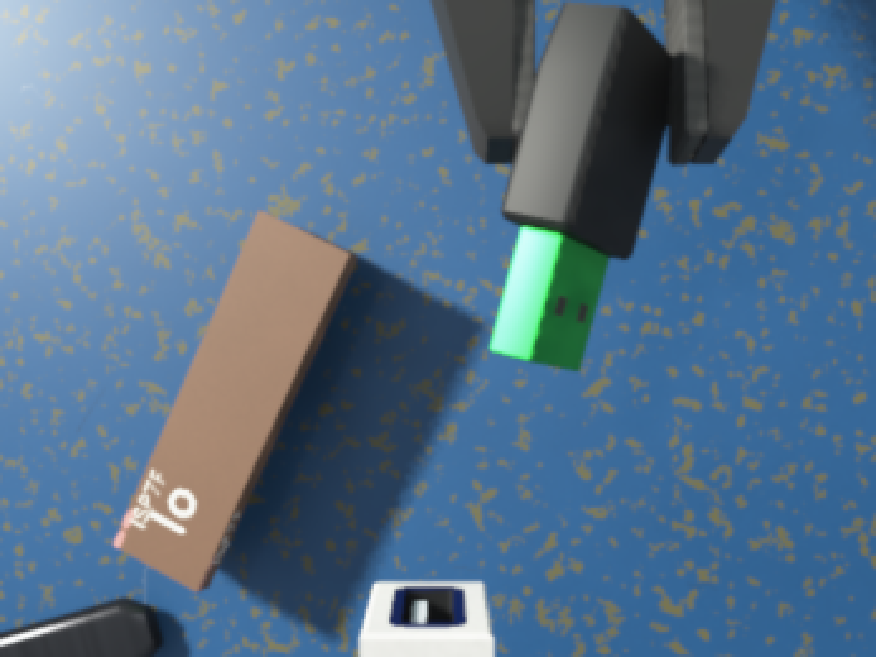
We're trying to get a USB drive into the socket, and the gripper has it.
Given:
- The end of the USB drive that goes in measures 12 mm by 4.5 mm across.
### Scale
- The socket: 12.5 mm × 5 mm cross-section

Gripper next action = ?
Swing the USB drive's tail end 14.3° left, pivoting on its tip. Twist it 30.5° counterclockwise, as seen from its tail end. Shift the USB drive 10 mm left. Then slide it straight in.

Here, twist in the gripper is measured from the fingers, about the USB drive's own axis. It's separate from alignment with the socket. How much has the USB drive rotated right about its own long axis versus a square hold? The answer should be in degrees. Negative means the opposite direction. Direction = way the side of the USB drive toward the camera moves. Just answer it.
-30.5

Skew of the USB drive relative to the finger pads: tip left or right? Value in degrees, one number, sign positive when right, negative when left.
-14.3

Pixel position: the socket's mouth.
(428,605)

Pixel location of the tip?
(535,362)

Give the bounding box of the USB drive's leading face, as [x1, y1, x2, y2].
[487, 350, 580, 372]

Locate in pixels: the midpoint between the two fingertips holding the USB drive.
(604,151)

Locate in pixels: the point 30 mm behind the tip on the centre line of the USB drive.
(617,52)

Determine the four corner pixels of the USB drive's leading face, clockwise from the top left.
(487,350), (541,362), (580,372), (530,362)

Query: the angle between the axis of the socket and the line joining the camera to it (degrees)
74.6°

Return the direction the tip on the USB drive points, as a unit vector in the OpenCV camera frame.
[-0.25, 0.96, 0.11]

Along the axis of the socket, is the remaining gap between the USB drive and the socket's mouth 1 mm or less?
no

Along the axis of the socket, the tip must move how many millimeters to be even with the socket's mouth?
24 mm

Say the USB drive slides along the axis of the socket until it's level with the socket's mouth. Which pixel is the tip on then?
(533,605)
